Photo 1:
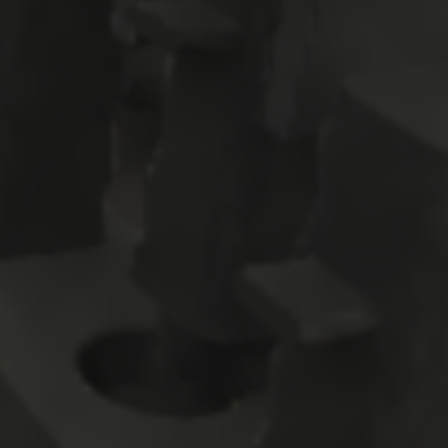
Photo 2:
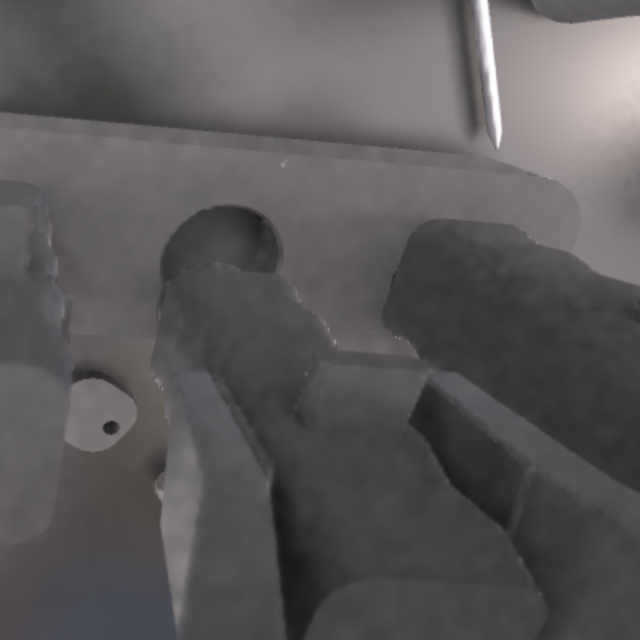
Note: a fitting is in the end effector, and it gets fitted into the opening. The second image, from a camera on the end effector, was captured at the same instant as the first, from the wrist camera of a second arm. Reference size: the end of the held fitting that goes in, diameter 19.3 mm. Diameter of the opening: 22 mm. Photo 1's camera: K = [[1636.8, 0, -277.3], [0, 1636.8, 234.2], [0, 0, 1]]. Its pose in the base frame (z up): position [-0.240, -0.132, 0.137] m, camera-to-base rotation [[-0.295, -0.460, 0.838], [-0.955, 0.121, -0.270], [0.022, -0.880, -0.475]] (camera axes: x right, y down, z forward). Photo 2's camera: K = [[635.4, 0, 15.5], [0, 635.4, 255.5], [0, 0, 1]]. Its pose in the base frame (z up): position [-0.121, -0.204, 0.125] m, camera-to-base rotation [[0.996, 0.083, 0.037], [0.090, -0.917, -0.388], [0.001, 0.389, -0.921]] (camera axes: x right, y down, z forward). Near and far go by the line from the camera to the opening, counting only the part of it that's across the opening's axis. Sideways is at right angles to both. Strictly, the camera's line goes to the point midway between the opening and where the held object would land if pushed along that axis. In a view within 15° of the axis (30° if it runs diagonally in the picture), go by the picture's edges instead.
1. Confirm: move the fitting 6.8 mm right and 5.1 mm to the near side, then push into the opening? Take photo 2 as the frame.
Yes. It's already straight, so go ahead.
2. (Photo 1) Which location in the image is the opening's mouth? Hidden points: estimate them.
(159, 369)
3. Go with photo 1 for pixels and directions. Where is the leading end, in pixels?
(221, 356)
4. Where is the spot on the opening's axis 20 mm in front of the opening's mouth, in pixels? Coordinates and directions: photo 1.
(182, 241)
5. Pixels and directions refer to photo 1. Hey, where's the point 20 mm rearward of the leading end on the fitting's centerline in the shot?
(251, 227)
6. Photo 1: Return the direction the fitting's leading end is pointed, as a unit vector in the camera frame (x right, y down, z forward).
[-0.06, 0.88, 0.46]
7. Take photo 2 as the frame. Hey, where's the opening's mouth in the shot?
(221, 262)
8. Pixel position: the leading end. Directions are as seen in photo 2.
(205, 305)
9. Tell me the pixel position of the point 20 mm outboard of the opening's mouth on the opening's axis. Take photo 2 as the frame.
(258, 312)
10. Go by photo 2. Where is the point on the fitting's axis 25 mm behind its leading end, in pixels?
(249, 384)
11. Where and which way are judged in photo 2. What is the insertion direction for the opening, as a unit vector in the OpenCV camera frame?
[0.00, -0.39, 0.92]
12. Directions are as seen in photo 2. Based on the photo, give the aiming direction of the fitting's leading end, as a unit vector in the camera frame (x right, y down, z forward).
[0.00, -0.42, 0.91]
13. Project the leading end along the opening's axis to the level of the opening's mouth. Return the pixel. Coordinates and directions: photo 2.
(203, 301)
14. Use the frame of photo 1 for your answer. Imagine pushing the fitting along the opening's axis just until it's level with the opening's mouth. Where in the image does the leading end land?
(219, 367)
